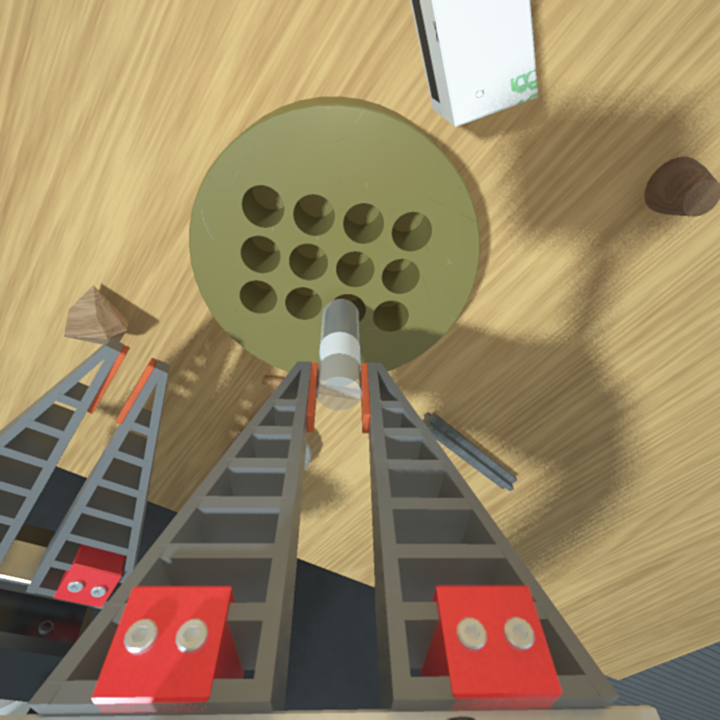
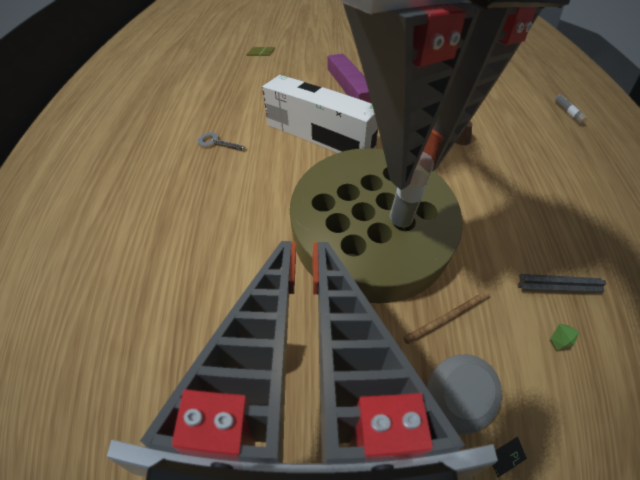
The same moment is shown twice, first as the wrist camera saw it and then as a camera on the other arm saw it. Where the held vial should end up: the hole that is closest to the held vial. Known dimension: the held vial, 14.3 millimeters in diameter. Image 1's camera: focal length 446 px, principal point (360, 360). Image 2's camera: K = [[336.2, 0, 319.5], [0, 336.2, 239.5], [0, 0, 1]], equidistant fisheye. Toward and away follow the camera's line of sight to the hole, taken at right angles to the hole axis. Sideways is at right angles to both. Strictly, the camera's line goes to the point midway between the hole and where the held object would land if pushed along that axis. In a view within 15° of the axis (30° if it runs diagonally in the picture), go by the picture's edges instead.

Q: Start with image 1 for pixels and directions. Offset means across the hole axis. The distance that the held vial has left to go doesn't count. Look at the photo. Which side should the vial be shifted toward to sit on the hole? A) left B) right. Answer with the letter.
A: B
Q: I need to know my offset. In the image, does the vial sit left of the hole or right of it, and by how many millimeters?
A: Left of it, 2.8 mm
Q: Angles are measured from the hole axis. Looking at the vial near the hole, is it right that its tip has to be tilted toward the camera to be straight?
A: No
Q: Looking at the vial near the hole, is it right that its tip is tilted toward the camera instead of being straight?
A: Yes
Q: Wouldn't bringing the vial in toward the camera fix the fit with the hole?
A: No
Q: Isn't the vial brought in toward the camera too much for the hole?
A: Yes
